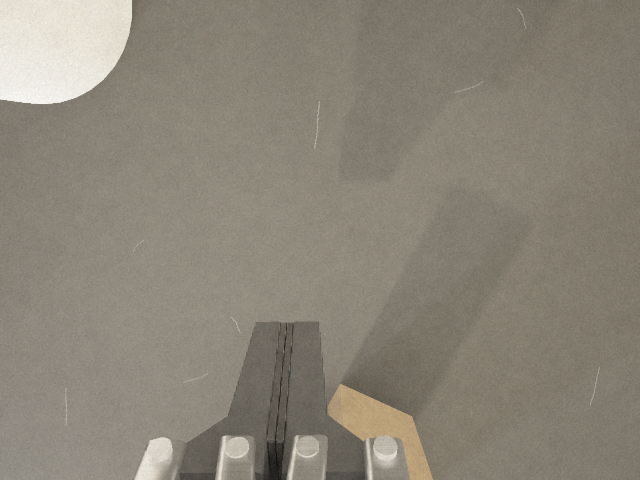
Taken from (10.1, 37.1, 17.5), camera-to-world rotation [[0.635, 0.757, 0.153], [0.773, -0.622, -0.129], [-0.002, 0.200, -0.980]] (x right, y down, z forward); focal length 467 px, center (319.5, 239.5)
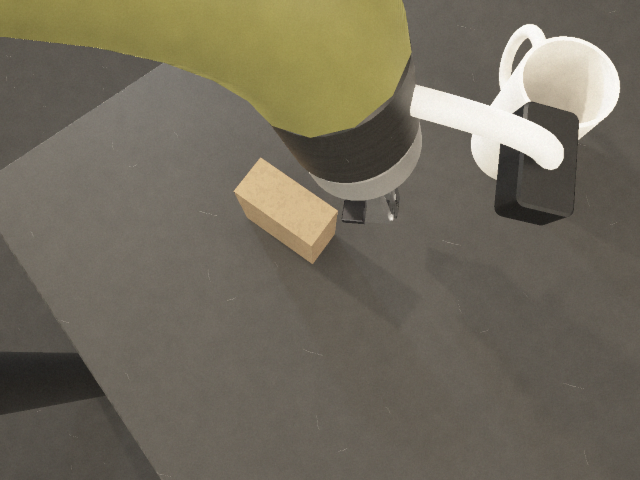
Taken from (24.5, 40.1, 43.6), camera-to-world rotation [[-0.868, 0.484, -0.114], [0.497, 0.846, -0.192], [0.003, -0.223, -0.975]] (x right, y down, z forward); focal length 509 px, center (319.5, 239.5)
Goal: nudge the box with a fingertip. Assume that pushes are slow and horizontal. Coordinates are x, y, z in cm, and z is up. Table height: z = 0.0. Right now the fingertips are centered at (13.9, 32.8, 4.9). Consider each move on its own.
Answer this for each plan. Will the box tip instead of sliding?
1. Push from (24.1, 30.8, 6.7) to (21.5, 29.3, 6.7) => Yes.
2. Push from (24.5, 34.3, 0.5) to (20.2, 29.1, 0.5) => No.
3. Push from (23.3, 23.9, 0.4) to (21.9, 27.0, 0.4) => No.
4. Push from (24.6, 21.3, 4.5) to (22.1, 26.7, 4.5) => No.
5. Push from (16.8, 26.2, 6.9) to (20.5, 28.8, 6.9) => Yes.
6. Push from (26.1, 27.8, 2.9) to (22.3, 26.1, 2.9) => No.
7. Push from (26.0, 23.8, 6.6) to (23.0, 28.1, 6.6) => No.
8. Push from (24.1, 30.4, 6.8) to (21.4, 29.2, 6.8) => Yes.
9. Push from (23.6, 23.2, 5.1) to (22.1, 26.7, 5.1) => No.
